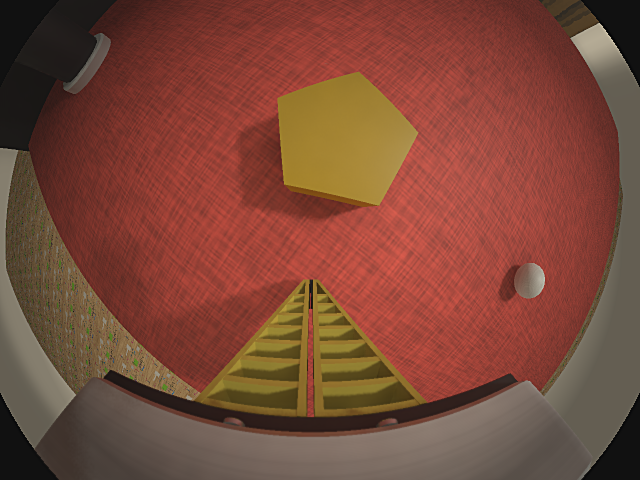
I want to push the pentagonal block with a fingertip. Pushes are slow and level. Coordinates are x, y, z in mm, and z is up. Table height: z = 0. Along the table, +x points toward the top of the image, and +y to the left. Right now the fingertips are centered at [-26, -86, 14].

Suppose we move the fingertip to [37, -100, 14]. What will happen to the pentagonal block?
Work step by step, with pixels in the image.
The push goes from [311, 284] to [333, 179].
In the image, it goes mostly up.
The center of mass is at [341, 142].
The push's line passes through the center of mass.
Pushing up, through the center of mass, slides it with almost no turn.
Answer: It slides along with almost no turn.
